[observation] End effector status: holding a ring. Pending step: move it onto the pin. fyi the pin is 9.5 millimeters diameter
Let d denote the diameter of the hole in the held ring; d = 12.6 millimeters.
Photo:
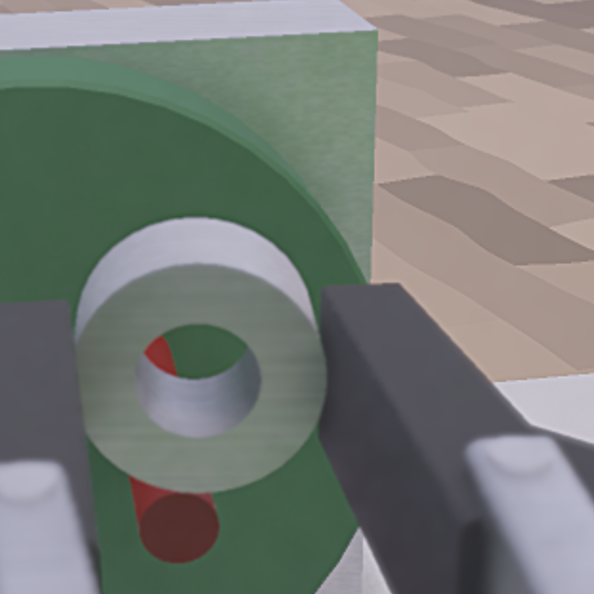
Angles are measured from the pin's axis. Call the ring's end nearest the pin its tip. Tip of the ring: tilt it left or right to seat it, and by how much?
Left by 6°
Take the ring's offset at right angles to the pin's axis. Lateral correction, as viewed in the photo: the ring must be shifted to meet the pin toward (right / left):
Left
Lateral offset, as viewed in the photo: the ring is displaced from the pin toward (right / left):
Right
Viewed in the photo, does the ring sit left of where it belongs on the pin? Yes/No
No
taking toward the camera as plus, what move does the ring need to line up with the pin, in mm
-25.8 mm
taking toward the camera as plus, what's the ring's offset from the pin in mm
+25.8 mm
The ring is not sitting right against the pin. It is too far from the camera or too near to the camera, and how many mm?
Too near to the camera, by 25.8 mm.
